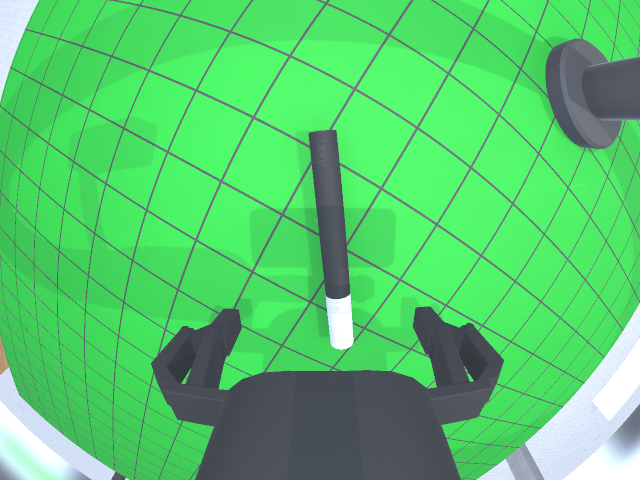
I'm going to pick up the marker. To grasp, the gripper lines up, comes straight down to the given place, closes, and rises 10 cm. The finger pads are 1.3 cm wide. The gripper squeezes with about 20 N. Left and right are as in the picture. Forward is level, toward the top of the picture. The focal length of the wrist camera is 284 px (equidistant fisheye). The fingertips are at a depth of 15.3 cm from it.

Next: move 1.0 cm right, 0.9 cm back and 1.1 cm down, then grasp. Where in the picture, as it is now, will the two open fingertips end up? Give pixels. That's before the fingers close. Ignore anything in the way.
[261, 321] and [421, 318]

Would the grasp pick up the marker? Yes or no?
No

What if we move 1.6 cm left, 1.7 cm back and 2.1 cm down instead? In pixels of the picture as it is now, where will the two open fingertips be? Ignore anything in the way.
[229, 321] and [378, 322]

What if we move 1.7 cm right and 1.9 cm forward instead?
[266, 289] and [446, 285]
